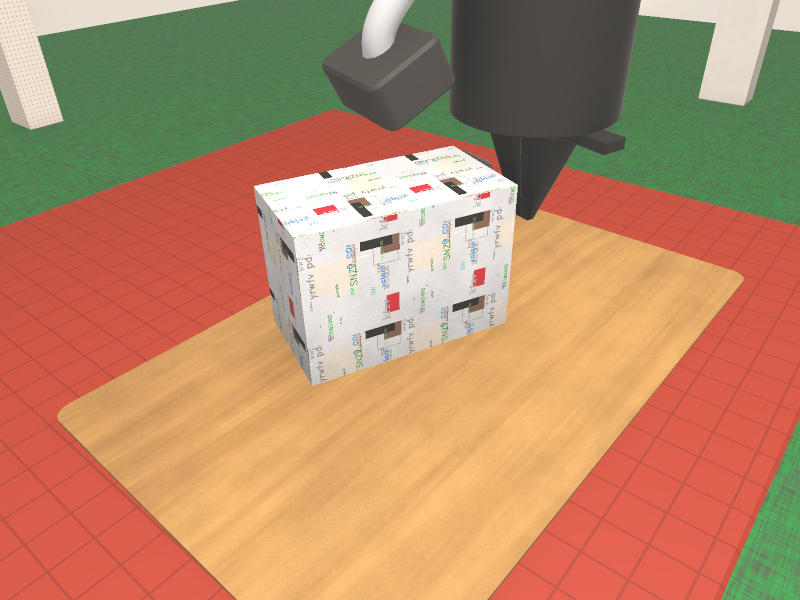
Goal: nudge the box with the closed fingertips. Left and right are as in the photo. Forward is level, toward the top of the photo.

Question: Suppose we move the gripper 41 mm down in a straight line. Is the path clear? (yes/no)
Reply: no
